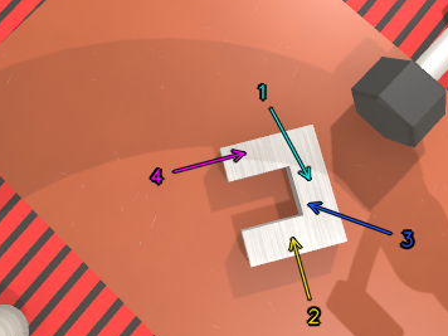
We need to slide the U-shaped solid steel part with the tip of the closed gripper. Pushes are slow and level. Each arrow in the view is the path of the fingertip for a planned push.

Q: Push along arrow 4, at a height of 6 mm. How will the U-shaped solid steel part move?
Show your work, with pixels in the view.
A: The push goes from (174, 171) to (243, 153).
In the view, it goes mostly right.
The center of mass is at (286, 192).
The push's line passes above the center of mass.
Pushing right, above the center of mass, turns it clockwise.
Answer: It slides, and turns clockwise by about 15° (seen from above).
